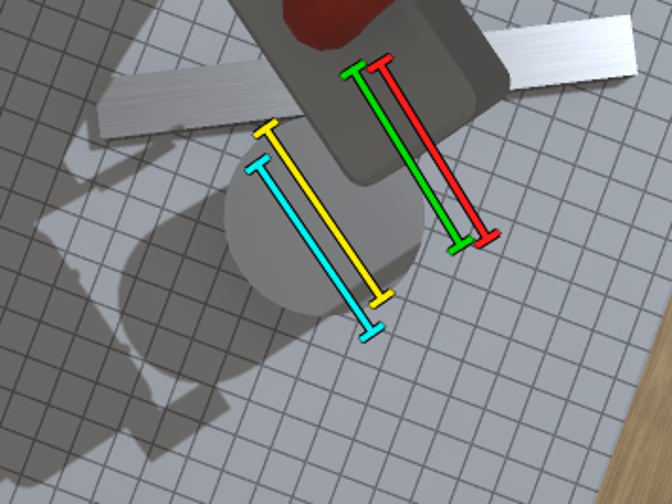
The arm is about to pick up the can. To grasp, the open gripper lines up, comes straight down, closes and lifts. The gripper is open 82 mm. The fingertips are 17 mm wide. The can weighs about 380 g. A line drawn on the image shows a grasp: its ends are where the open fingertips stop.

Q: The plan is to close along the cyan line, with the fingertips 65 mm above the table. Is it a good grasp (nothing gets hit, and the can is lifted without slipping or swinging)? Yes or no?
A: No
